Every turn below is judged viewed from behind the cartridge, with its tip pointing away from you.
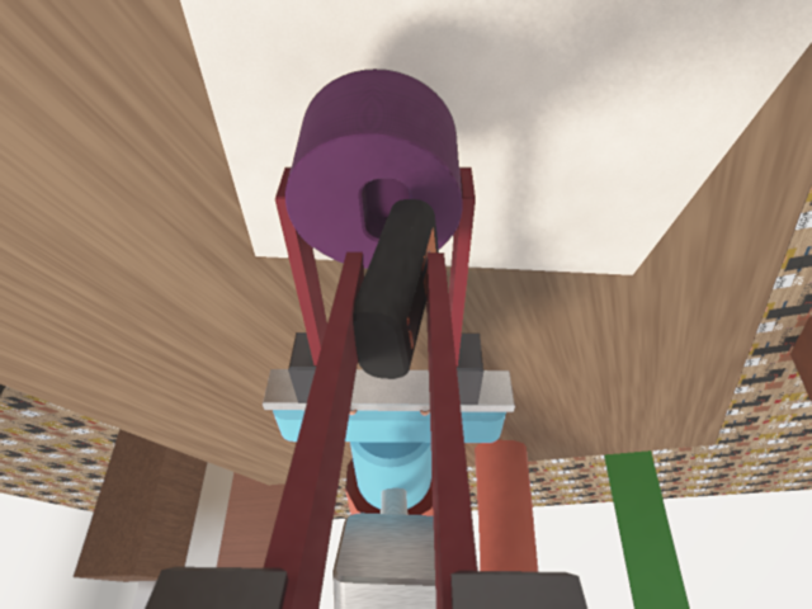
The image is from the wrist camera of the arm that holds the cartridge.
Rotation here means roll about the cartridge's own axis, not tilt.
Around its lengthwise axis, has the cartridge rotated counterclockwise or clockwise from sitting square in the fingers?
counterclockwise
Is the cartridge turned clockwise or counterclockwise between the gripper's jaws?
counterclockwise
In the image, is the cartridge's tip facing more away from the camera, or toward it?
away
